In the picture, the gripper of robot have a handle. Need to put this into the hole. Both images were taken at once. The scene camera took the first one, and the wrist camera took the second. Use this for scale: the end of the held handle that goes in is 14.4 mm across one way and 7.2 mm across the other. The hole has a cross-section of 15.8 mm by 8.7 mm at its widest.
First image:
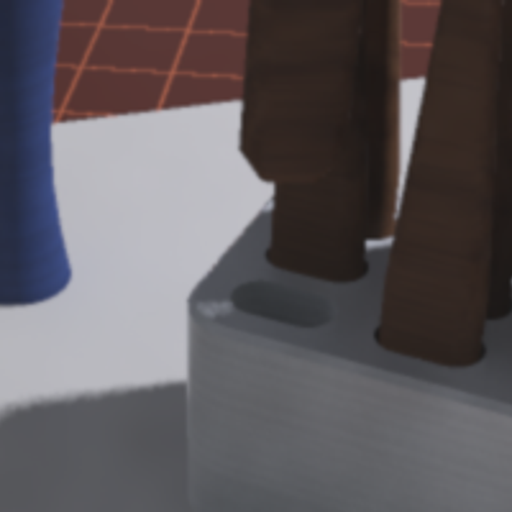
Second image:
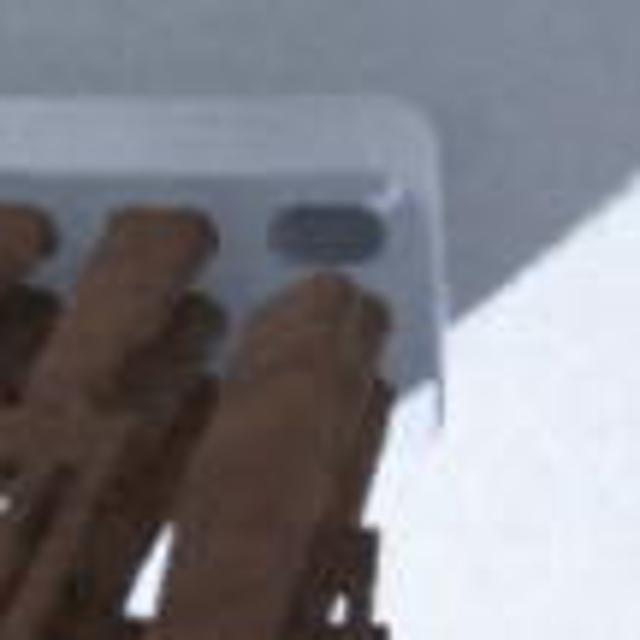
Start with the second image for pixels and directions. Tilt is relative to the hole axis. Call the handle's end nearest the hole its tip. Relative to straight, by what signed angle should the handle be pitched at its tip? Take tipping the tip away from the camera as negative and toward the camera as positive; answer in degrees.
-4°

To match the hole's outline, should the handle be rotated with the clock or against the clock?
with

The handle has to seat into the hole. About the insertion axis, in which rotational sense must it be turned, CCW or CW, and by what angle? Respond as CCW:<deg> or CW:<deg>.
CW:31

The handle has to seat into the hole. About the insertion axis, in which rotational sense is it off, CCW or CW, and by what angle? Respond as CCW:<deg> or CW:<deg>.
CCW:31
